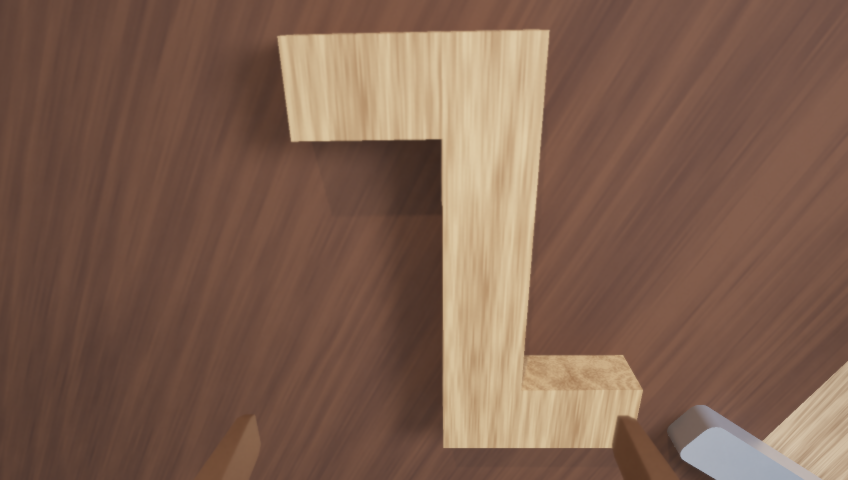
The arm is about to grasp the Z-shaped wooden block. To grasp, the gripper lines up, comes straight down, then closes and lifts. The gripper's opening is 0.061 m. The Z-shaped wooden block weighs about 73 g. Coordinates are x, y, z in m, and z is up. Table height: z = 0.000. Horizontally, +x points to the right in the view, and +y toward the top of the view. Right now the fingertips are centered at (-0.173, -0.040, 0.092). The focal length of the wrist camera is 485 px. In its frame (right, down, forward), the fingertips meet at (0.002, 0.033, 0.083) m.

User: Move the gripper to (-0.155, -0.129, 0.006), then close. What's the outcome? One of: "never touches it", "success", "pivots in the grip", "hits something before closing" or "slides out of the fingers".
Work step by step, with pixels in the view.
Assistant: Open fingertips: (399, 434) and (549, 435)
Their height above the table: 0.006 m
Way in: clear.
Between the pads: nothing. They close 0.003 m to the side of it.
Answer: never touches it

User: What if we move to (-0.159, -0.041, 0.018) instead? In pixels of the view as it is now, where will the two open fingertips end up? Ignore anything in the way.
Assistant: (378, 252) and (575, 251)
